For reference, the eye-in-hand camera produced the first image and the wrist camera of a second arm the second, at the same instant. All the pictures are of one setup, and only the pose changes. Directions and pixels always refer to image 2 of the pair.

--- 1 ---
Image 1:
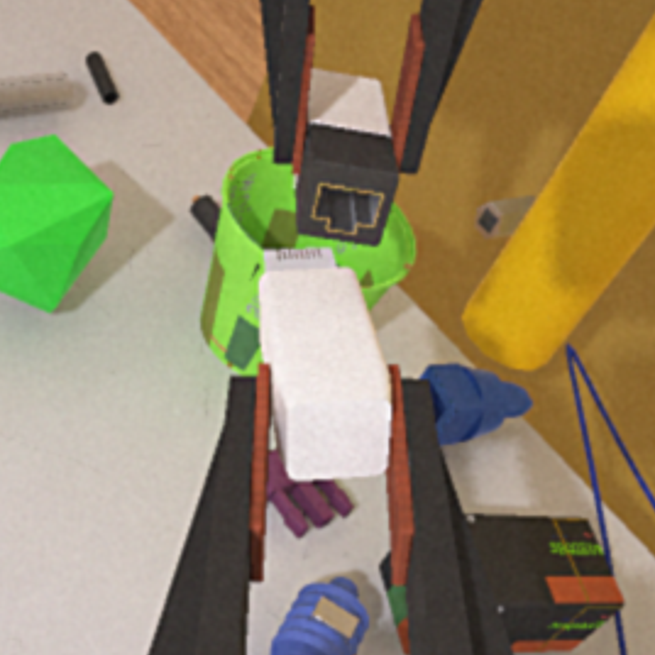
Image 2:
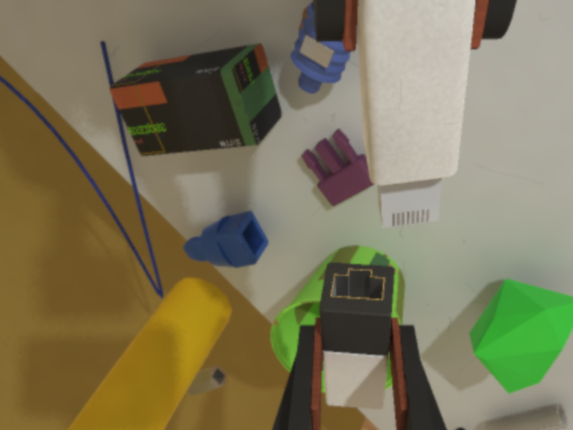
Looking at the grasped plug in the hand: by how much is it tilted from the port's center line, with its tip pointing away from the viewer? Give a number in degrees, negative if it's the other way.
7
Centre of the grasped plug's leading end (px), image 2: [407, 213]
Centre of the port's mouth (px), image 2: [358, 286]
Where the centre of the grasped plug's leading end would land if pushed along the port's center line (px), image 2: [400, 287]

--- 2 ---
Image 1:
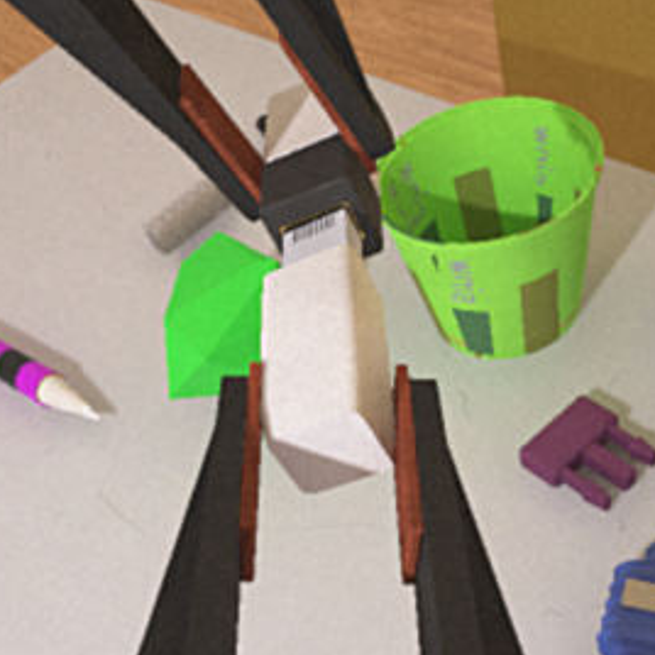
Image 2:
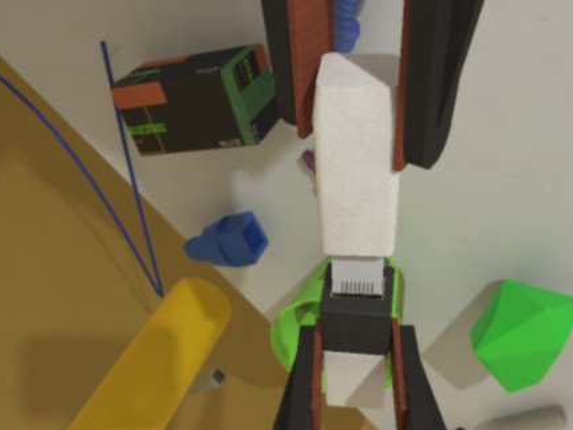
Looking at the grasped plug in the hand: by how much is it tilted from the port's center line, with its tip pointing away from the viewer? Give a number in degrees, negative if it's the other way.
-2
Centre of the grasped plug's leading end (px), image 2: [358, 284]
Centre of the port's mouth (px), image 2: [358, 286]
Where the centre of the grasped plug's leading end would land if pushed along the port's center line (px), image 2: [358, 287]
